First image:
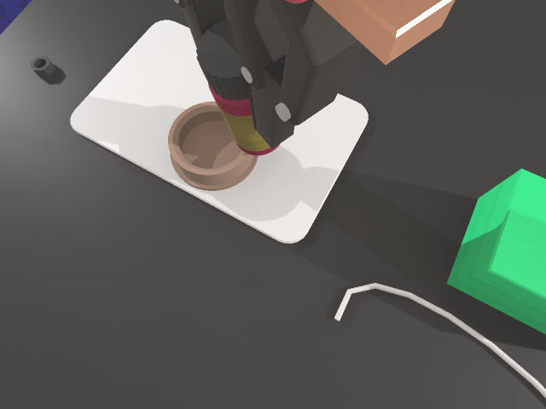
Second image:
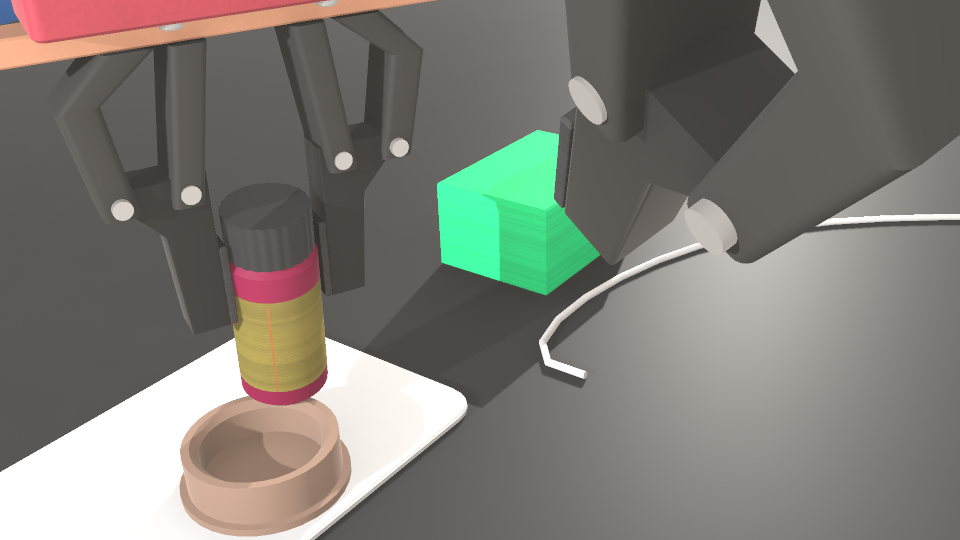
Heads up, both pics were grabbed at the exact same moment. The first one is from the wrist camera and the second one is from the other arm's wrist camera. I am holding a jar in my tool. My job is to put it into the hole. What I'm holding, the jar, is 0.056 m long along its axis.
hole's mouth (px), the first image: (210, 136)
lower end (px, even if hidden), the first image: (259, 134)
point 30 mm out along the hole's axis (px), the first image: (197, 94)
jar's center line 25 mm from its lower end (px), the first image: (249, 104)
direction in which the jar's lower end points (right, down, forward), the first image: [0.12, 0.28, 0.95]
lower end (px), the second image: (285, 381)
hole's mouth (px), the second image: (260, 437)
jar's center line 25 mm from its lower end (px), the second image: (277, 308)
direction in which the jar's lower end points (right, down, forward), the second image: [-0.02, 0.82, 0.58]
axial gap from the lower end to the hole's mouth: 1.5 mm
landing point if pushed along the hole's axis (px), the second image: (286, 386)
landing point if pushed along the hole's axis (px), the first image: (260, 136)

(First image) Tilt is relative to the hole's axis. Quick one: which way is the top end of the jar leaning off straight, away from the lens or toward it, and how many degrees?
Toward the lens, 3°

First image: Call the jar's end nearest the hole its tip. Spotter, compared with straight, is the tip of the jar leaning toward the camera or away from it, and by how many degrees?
Away from the camera, 3°

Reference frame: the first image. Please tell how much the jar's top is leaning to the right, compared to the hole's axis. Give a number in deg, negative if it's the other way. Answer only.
-8

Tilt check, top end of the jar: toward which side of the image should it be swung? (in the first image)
Right

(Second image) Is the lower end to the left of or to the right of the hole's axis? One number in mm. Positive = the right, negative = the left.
+8.7

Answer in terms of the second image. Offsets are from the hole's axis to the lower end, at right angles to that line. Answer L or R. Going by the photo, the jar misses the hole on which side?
R
